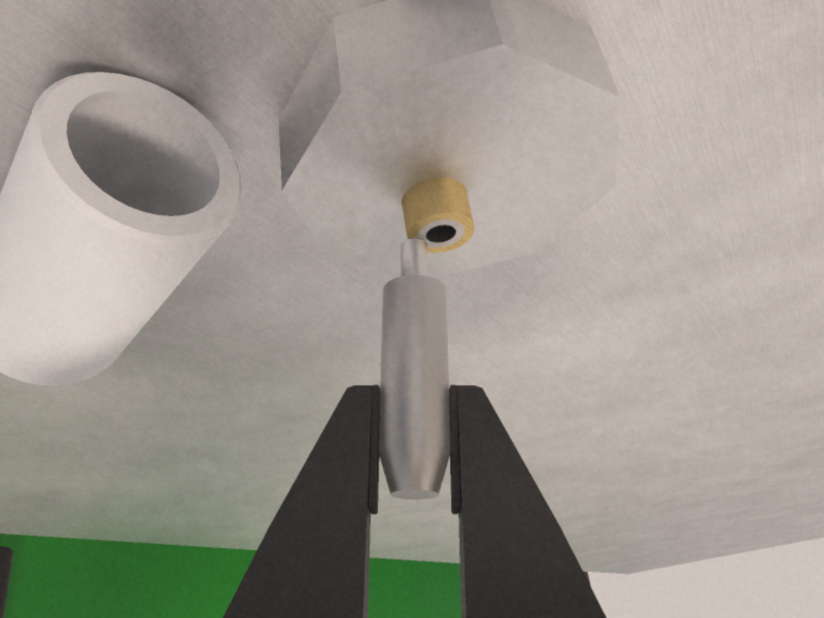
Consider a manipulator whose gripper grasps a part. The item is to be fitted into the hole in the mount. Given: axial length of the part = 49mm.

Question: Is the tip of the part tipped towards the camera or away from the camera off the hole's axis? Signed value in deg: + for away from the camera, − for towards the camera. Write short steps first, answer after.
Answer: If it were straight, the part would be seen about 56° from end-on
It's seen about 57° from end-on
Its rear end leans 57 - 56 = 1° away from the camera, so its tip points towards the camera
=> -1

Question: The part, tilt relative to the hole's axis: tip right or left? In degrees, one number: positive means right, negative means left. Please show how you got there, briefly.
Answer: Tip at (414, 242)
30 mm back along its center line: (414, 384)
If it were straight, that would be at (437, 382)
The difference has a component of 23.1 px left
At about 5.64 px/mm, that's 23.1 / 5.64 = 4.1 mm
Its rear end leans asin(4.1 / 30) = 8° that way, so its tip points right
=> 8
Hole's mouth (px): (440, 233)
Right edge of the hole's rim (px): (456, 231)
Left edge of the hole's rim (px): (425, 236)
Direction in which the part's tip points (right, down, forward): [0.00, -0.88, 0.47]
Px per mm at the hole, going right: 5.0
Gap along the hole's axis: 1.4 mm
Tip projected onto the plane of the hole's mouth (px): (413, 236)
